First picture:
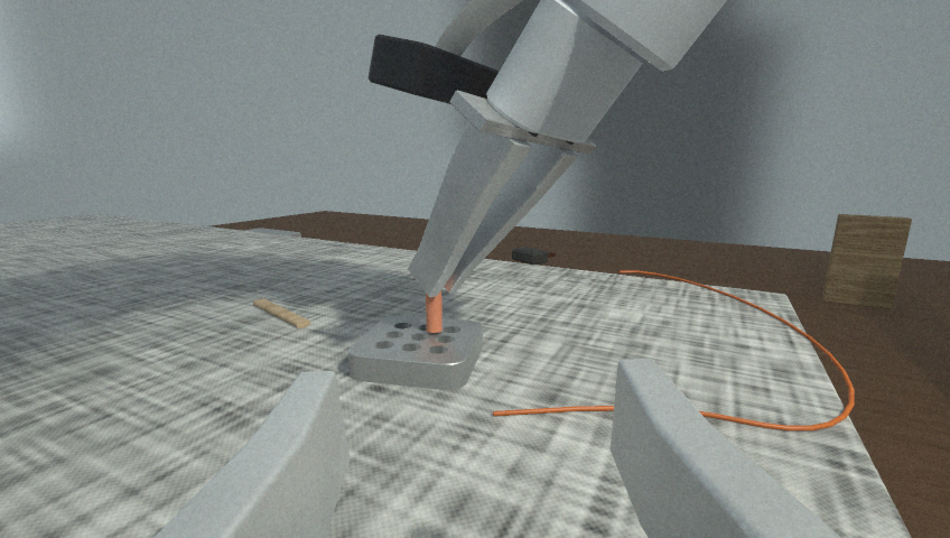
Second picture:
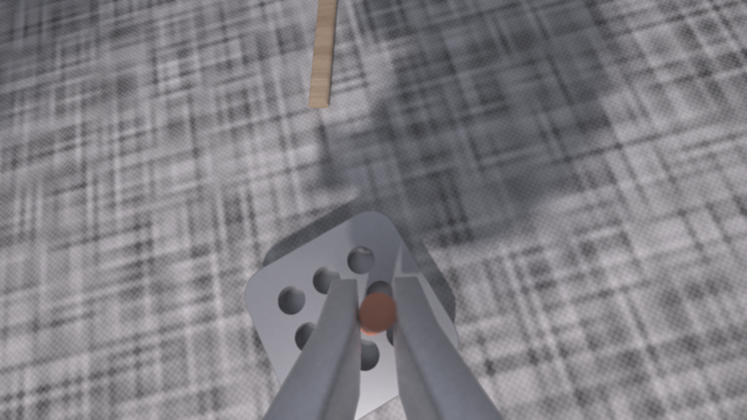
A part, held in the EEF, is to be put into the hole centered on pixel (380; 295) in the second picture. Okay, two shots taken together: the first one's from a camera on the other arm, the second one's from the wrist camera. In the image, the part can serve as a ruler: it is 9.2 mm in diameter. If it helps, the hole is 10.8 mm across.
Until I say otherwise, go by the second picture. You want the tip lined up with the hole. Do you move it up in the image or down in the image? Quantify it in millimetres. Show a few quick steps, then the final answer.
Tip at (371, 322), hole at (380, 295)
Gap along the axis ≈ 1.2 mm
Pushed straight in, it lands at (371, 322)
Its miss has a component of 26.7 px down in the image
Scale that way ≈ 2.81 px/mm
Offset = 26.7 / 2.81 = 9.5 mm
Answer: up, 9.5 mm

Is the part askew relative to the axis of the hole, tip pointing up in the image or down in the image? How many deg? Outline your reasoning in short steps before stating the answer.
Tip at (371, 322)
30 mm back along its center line: (375, 316)
If it were straight, that would be at (361, 331)
The difference has a component of 15.0 px up in the image
At about 3.79 px/mm, that's 15.0 / 3.79 = 4.0 mm
Its rear end leans asin(4.0 / 30) = 8° that way, so its tip points down in the image
Answer: down, 8 deg

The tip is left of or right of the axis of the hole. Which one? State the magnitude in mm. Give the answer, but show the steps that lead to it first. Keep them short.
Tip at (371, 322), hole at (380, 295)
Gap along the axis ≈ 1.2 mm
Pushed straight in, it lands at (371, 322)
Its miss has a component of 9.0 px left
Scale that way ≈ 2.69 px/mm
Offset = 9.0 / 2.69 = 3.3 mm
Answer: left, 3.3 mm

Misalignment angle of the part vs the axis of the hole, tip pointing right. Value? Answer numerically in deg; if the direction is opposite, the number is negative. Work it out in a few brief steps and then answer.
Tip at (371, 322)
30 mm back along its center line: (375, 316)
If it were straight, that would be at (361, 331)
The difference has a component of 13.5 px right
At about 3.58 px/mm, that's 13.5 / 3.58 = 3.8 mm
Its rear end leans asin(3.8 / 30) = 7° that way, so its tip points left
Answer: -7

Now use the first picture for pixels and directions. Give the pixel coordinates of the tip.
(434, 331)

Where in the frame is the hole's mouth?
(427, 327)

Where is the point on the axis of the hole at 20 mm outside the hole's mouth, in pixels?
(426, 295)

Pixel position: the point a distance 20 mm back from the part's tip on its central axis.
(433, 296)

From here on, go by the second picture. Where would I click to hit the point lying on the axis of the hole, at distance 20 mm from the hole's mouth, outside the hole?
(376, 295)

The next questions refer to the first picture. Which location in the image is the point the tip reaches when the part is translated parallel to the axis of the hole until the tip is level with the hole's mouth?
(434, 333)

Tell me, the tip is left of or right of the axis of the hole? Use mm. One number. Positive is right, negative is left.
+4.2

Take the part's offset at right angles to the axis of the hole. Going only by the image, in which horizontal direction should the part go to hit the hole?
Leftward
